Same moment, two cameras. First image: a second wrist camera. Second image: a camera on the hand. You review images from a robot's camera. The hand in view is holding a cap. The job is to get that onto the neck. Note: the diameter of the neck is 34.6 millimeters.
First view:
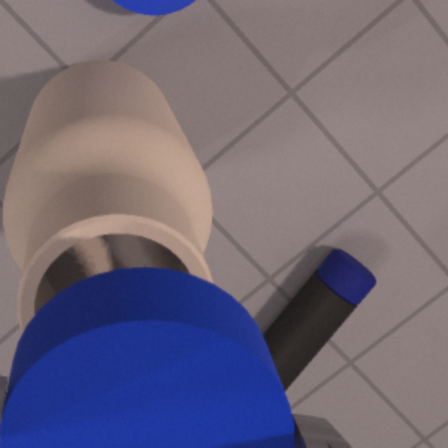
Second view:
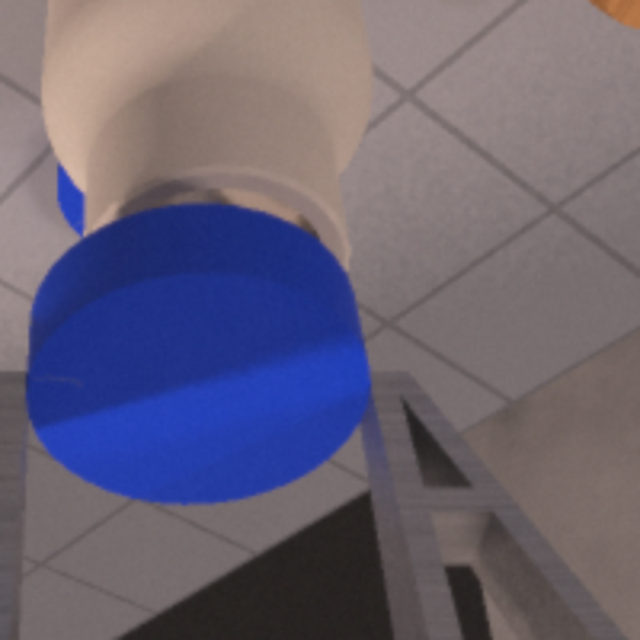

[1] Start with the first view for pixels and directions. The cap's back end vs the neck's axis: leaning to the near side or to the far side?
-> Far side

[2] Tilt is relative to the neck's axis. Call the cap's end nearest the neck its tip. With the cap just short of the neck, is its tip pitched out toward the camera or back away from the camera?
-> Out toward the camera

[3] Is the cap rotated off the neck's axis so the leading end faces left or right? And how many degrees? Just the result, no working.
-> Right, 2 deg

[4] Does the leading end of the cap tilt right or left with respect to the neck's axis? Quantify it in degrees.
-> Right, 2 deg

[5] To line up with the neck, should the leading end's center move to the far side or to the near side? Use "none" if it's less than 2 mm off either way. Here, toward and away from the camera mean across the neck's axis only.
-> Near side

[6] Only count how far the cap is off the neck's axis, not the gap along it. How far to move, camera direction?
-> 3.7 mm toward the camera.

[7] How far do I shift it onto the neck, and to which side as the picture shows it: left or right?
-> 2.6 mm to the left

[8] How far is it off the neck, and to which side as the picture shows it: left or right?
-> 2.6 mm to the right
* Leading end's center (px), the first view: (140, 378)
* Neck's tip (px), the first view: (116, 308)
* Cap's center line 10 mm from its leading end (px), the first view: (145, 434)
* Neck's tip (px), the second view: (215, 272)
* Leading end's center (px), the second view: (192, 329)
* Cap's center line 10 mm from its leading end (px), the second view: (196, 389)
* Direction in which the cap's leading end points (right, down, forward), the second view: [0.00, -0.74, 0.67]
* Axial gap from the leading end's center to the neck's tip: 12.8 mm
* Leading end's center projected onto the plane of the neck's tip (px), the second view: (189, 255)
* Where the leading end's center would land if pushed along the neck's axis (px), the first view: (133, 325)

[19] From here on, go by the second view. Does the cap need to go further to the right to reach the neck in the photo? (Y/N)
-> Y

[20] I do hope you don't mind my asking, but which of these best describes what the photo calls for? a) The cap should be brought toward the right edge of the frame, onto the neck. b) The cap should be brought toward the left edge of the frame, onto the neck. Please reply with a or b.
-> a

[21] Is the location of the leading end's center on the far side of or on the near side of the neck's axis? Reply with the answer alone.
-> Near side
